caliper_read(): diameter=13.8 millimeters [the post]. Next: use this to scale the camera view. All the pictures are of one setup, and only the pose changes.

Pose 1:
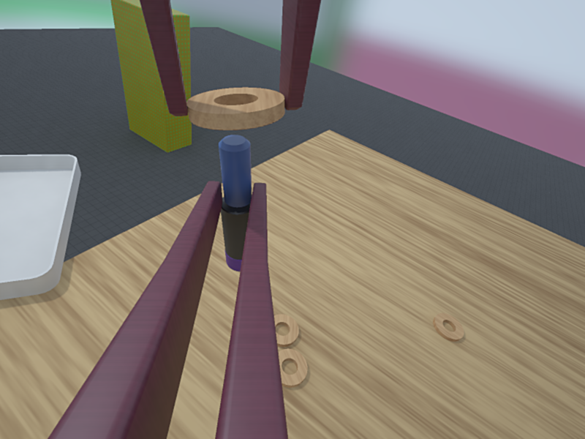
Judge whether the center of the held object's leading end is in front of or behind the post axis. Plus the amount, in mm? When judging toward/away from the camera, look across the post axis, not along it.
in front, 6 mm

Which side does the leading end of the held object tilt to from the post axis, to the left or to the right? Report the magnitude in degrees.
right, 3 deg

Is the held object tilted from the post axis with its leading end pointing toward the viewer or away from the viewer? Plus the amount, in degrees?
toward, 6 deg

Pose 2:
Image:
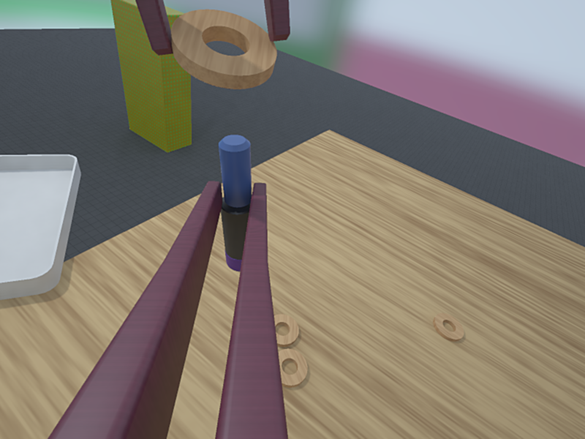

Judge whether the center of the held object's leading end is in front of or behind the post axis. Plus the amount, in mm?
behind, 3 mm

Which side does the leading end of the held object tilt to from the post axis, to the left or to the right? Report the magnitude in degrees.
left, 9 deg

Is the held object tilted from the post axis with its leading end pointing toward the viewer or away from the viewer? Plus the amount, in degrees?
away, 21 deg

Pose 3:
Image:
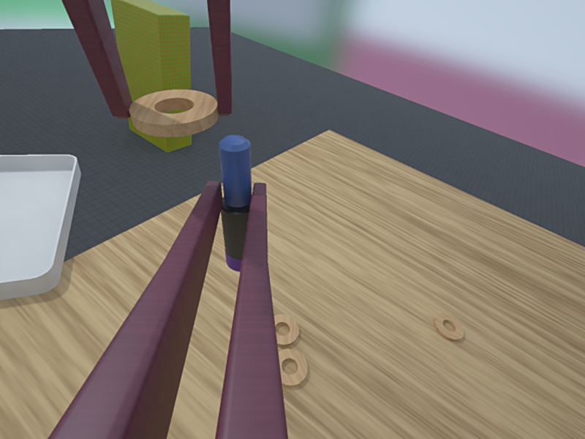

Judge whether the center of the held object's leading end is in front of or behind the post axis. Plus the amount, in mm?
behind, 19 mm

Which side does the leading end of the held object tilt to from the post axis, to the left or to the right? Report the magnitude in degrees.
right, 1 deg

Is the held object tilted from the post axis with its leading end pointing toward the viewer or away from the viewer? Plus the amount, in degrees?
away, 2 deg

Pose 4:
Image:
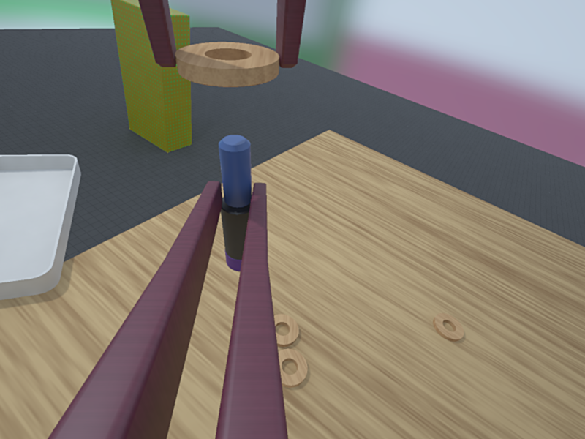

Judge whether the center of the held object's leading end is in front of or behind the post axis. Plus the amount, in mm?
0 mm

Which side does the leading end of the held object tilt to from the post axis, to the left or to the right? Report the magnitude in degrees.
0 deg

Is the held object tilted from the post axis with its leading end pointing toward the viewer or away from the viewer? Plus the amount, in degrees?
0 deg

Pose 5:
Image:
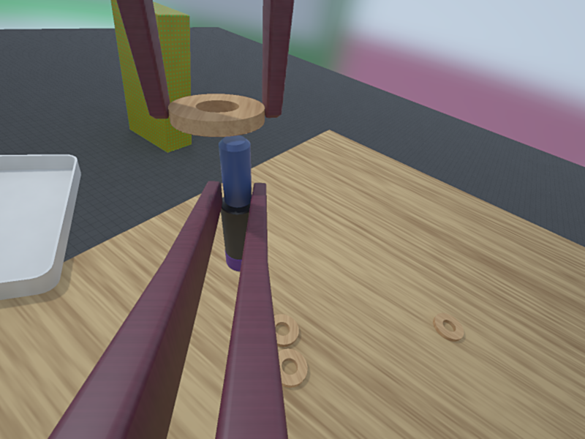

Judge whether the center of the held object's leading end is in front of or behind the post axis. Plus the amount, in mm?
in front, 2 mm

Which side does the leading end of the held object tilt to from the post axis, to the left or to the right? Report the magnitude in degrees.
left, 1 deg

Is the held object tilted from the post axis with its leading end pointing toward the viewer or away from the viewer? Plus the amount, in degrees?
toward, 5 deg
